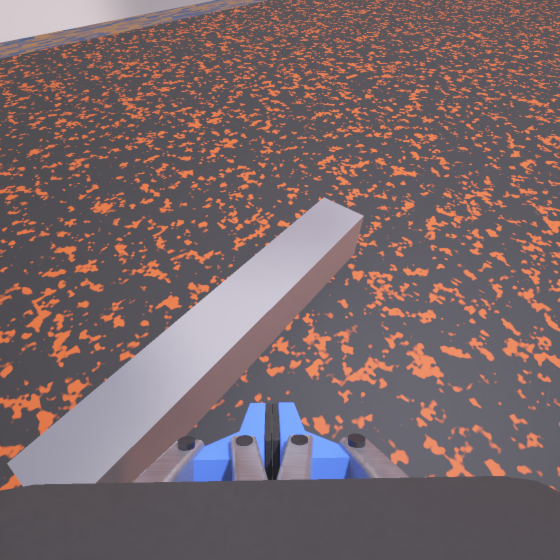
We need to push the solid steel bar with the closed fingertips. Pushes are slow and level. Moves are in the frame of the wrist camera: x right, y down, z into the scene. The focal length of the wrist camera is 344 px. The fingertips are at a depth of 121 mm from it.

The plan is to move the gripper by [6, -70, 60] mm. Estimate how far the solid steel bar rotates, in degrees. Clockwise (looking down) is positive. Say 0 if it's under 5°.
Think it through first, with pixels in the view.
The push goes from [272, 426] to [286, 243].
In the view, it goes mostly up.
The center of mass is at [237, 324]. Projected to the push's height, it's at [235, 312].
The push's line passes right of the center of mass.
Pushing up, right of the center of mass, turns it counterclockwise.
Answer: -16

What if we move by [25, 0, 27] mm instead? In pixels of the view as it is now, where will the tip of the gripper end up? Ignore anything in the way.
[332, 400]

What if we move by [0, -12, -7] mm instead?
[271, 398]

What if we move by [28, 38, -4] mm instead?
[355, 544]

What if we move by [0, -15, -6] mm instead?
[271, 388]

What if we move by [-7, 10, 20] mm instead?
[255, 431]

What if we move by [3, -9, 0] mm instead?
[281, 401]
